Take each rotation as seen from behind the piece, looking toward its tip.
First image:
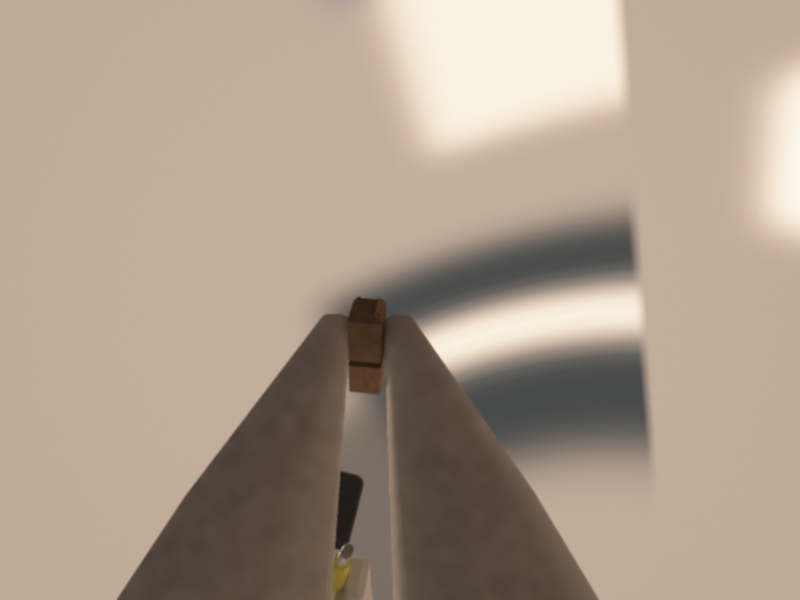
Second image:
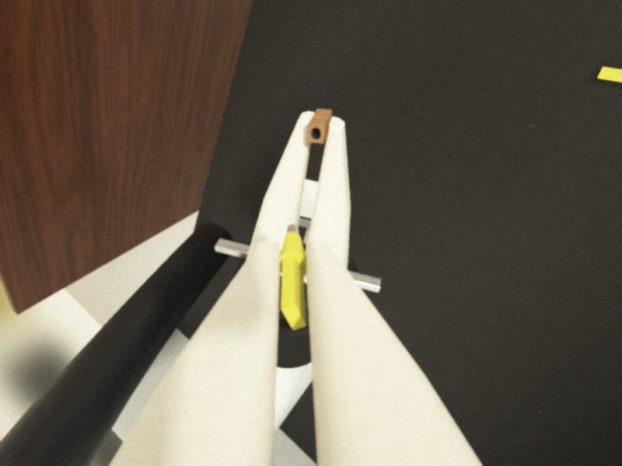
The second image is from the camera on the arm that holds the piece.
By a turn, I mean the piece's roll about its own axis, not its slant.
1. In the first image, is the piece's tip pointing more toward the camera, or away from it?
Toward
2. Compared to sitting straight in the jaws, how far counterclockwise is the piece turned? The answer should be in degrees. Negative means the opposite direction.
+22
